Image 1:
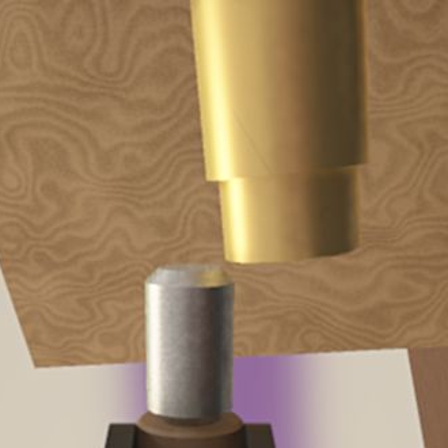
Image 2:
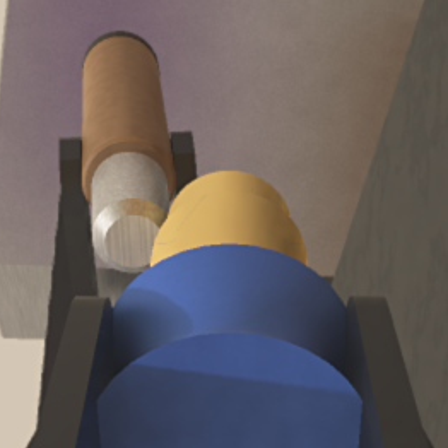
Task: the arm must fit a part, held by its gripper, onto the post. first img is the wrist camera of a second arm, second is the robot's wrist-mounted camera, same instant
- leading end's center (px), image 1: [292, 254]
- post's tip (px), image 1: [190, 267]
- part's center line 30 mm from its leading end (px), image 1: [279, 29]
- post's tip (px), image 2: [133, 241]
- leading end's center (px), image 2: [229, 228]
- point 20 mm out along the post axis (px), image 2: [138, 303]
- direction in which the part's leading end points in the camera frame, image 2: [0.00, -0.58, 0.82]
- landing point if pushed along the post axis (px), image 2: [228, 224]
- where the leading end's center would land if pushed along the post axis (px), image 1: [292, 265]
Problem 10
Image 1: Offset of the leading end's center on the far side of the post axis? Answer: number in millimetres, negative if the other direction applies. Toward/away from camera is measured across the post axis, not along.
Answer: +3.0
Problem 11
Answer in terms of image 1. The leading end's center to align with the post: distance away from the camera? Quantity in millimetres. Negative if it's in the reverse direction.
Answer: -3.0
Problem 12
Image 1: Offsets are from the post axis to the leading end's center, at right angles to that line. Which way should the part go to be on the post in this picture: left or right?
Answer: left
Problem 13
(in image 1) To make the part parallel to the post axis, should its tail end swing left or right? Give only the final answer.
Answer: right
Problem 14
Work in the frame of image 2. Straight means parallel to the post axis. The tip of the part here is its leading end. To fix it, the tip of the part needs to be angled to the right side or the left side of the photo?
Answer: It needs to be angled to the left side.
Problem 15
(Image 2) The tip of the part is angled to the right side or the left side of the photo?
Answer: It is angled to the right side.
